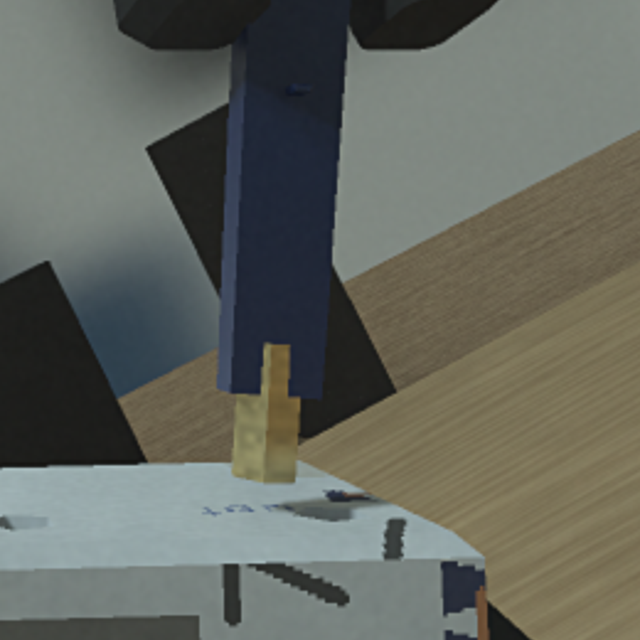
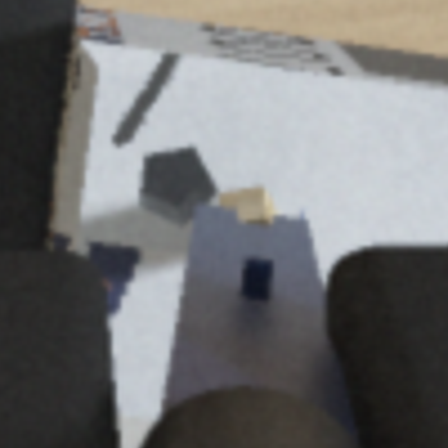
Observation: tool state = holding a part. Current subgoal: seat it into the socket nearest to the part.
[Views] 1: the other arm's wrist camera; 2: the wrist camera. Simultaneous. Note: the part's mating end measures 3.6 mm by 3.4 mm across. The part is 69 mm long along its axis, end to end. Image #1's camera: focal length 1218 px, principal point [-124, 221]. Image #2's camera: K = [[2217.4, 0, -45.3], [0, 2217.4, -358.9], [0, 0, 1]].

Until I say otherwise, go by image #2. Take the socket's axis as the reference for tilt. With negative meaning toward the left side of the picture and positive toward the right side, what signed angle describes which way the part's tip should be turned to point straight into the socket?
-6°
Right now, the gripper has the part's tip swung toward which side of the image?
Right
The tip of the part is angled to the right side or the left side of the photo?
It is angled to the right side.
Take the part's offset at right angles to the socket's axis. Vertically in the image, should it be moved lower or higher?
Higher
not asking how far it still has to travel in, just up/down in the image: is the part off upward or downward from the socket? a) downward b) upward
a
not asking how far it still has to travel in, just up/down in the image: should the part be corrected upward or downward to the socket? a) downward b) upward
b
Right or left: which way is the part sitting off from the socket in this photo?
right
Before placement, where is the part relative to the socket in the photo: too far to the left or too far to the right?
It's too far to the right.
